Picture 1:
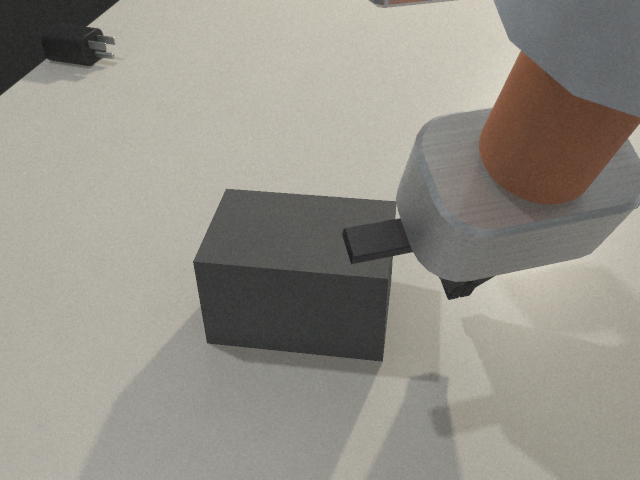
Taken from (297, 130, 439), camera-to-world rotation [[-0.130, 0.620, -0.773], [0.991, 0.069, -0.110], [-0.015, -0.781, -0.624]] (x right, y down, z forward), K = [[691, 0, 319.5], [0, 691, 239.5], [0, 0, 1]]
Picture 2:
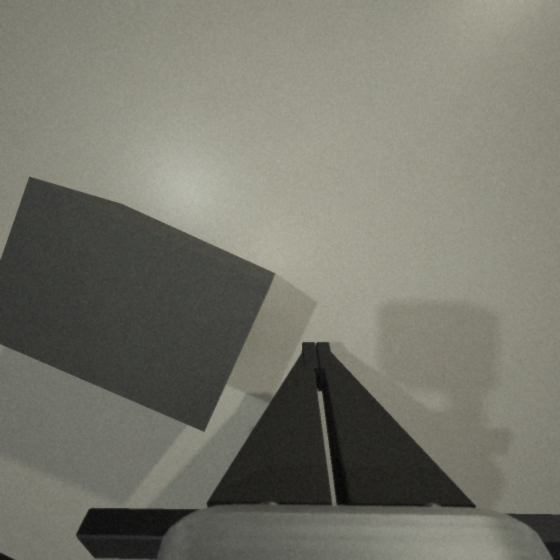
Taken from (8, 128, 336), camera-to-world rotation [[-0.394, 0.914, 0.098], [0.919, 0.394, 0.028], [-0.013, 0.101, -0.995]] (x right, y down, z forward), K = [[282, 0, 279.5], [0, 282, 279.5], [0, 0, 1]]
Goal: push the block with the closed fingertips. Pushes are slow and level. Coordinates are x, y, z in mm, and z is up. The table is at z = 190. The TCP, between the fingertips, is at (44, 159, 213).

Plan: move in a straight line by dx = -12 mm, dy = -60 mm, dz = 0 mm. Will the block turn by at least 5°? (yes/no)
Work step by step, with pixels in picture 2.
The push goes from (314, 353) to (201, 276).
In picture 2, it goes mostly left.
The center of mass is at (155, 297). Projected to the push's height, it's at (159, 295).
The push's line passes above the center of mass.
Pushing left, above the center of mass, turns it counterclockwise.
Answer: yes

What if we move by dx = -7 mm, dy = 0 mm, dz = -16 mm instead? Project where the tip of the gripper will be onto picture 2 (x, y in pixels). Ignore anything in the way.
(316, 329)

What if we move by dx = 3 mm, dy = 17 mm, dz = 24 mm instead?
(360, 402)
